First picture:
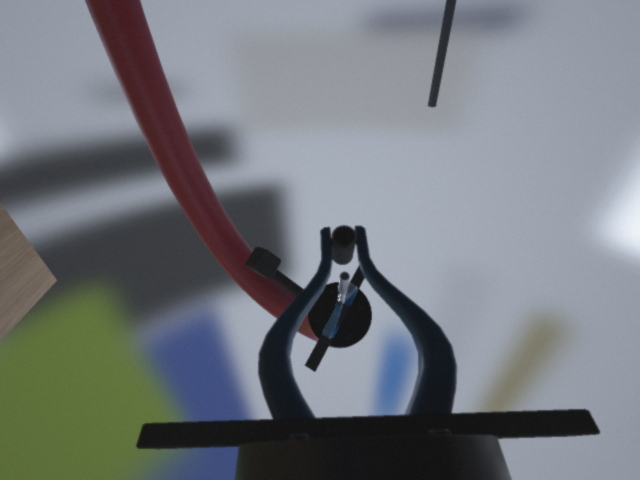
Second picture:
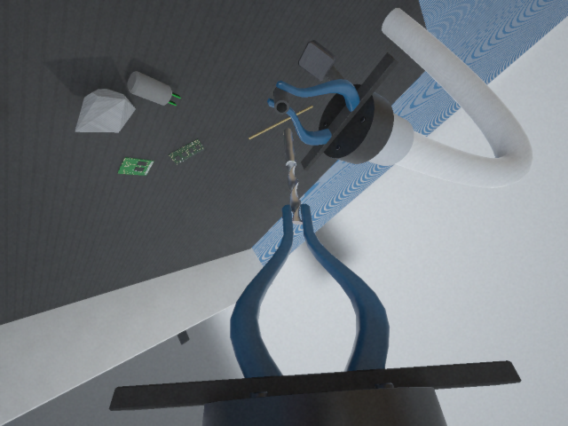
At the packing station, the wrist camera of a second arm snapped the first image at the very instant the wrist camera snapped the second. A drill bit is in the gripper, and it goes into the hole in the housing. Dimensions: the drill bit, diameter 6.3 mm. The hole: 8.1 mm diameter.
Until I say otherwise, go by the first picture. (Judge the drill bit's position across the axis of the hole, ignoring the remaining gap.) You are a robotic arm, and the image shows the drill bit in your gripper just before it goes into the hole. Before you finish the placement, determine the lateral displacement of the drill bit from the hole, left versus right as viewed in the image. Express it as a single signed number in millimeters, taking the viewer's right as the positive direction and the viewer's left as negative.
+3.0 mm

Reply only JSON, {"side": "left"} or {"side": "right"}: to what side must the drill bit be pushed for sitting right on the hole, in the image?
{"side": "left"}

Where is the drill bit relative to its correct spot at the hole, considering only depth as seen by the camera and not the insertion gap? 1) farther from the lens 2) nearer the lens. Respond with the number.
2

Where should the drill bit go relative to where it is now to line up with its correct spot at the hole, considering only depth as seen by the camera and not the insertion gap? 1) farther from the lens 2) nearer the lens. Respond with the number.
1

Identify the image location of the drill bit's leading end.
(344, 276)

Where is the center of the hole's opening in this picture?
(342, 254)

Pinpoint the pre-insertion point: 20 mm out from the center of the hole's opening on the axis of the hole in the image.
(340, 266)

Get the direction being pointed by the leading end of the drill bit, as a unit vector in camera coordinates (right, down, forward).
[-0.04, -0.39, -0.92]

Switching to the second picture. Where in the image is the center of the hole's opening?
(281, 107)

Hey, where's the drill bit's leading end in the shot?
(287, 131)

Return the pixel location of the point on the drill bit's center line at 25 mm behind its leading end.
(290, 154)

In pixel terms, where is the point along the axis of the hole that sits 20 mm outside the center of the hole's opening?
(283, 122)

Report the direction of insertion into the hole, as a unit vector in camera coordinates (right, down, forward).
[-0.06, -0.78, 0.62]

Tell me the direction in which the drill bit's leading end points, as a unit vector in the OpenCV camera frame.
[-0.05, -0.78, 0.62]

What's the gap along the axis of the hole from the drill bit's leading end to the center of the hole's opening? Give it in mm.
25.8 mm

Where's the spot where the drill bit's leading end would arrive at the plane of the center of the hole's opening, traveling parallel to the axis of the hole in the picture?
(285, 112)

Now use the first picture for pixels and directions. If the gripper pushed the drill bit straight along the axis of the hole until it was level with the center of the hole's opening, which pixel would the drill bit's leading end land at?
(347, 262)
